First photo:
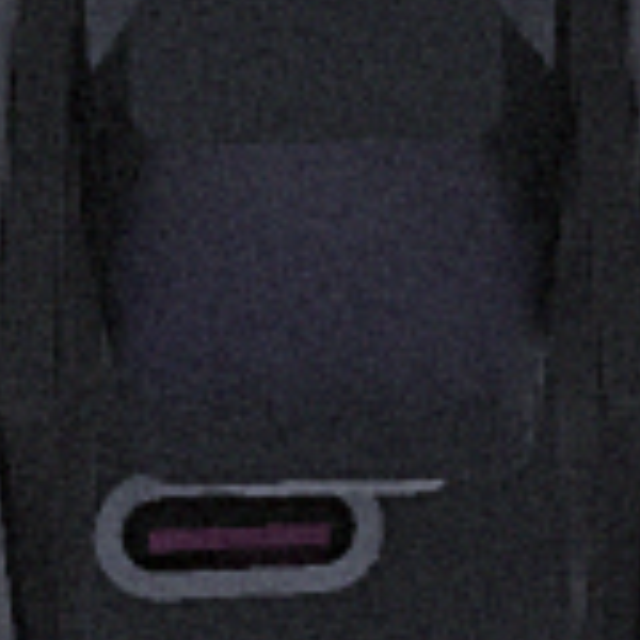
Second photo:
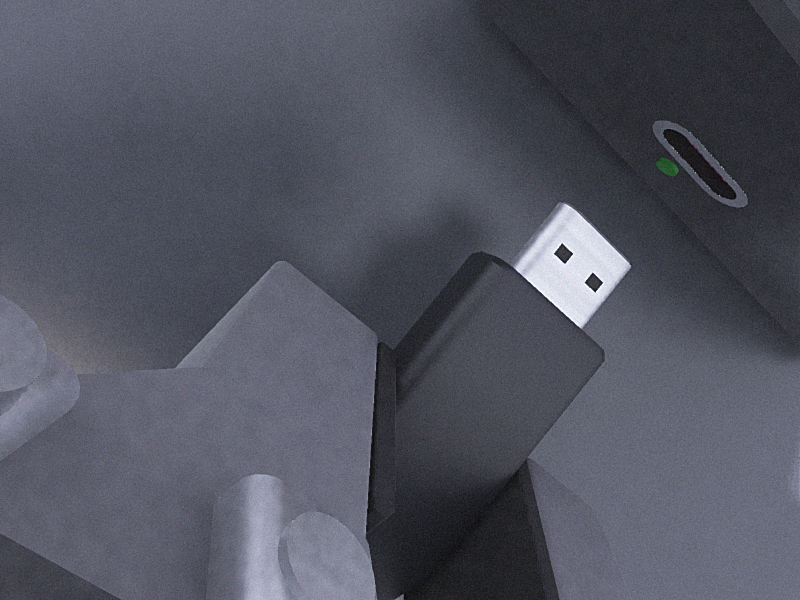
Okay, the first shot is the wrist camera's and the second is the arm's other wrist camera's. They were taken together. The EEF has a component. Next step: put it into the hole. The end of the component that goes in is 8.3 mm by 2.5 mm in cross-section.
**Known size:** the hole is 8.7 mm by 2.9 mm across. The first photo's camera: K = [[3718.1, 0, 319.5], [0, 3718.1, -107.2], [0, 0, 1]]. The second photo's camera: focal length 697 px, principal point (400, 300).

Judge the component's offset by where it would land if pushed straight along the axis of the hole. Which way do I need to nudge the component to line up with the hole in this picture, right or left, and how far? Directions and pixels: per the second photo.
Right, 3 mm
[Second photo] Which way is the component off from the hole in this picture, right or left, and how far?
Left, 3 mm
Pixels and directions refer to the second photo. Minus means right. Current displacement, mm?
3 mm
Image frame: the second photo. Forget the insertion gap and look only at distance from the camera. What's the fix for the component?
Move it away from the camera.
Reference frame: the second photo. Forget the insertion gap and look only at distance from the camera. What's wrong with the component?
Too close to the camera.
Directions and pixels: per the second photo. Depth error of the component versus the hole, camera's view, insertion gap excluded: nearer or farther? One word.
nearer
